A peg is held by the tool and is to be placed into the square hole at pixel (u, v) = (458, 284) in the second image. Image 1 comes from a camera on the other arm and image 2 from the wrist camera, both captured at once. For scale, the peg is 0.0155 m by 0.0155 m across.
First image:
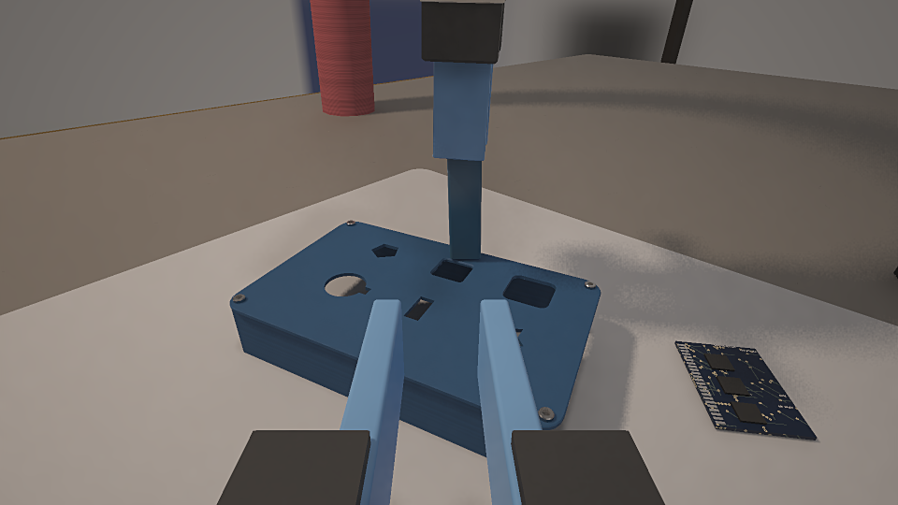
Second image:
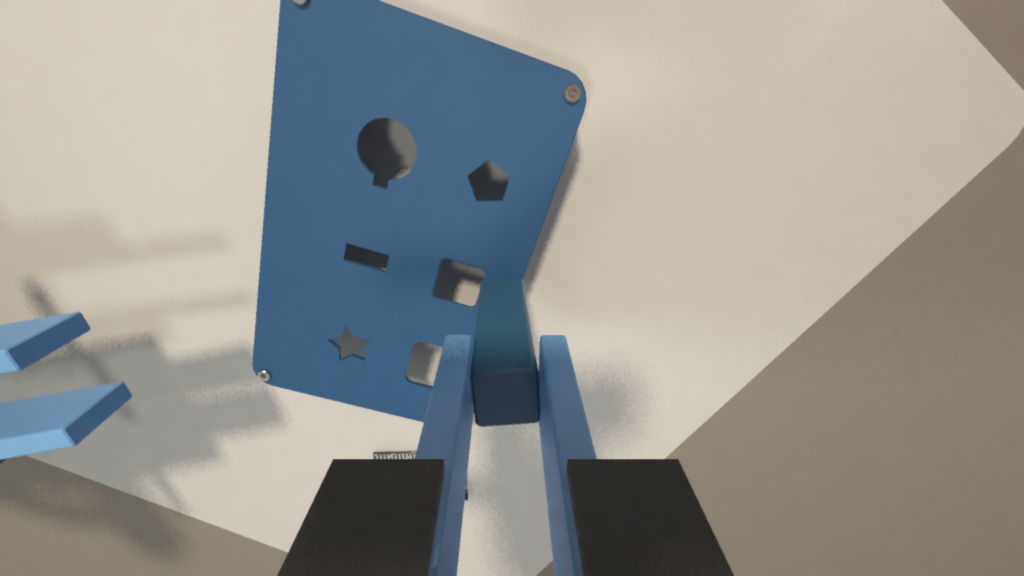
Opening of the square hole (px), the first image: (452, 269)
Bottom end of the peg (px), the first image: (465, 252)
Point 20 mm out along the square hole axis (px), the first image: (454, 233)
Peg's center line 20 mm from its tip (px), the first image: (465, 217)
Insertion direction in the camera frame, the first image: [-0.02, 0.86, 0.52]
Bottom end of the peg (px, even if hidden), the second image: (502, 297)
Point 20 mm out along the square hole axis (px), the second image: (452, 309)
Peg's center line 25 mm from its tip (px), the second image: (503, 327)
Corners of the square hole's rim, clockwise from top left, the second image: (442, 258), (486, 271), (474, 309), (432, 297)
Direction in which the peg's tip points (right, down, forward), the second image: [-0.02, -0.37, 0.93]
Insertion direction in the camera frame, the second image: [0.00, -0.42, 0.91]
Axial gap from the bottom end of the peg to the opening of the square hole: 1 mm
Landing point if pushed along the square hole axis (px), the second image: (502, 296)
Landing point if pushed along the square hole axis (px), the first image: (465, 253)
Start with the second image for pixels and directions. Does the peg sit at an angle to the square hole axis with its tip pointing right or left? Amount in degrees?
1 deg left
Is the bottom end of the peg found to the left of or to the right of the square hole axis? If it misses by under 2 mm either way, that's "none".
Right
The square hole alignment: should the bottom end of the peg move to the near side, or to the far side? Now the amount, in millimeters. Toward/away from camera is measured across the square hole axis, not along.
2 mm to the near side
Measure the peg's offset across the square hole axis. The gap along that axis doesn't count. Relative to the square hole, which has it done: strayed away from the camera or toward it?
away
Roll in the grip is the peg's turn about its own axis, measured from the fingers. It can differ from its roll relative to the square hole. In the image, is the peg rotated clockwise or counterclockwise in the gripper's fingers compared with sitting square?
counterclockwise
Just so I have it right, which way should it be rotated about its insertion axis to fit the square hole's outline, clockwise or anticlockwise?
Clockwise
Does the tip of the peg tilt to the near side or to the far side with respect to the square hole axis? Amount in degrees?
3 deg to the far side
